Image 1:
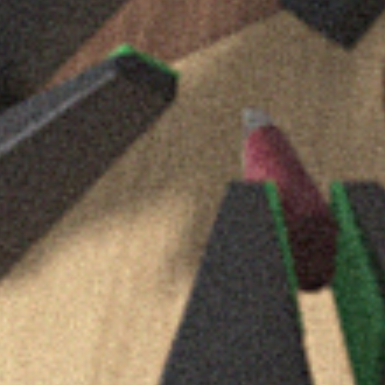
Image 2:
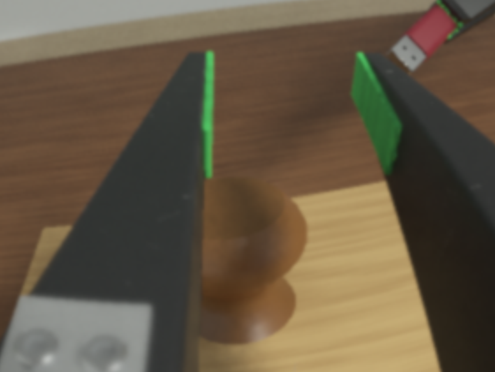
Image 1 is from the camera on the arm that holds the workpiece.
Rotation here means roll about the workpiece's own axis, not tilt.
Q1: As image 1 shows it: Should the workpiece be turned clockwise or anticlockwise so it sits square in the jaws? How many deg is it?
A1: 1° clockwise
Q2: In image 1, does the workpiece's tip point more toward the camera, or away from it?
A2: Away
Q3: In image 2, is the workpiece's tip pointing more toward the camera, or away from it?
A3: Toward
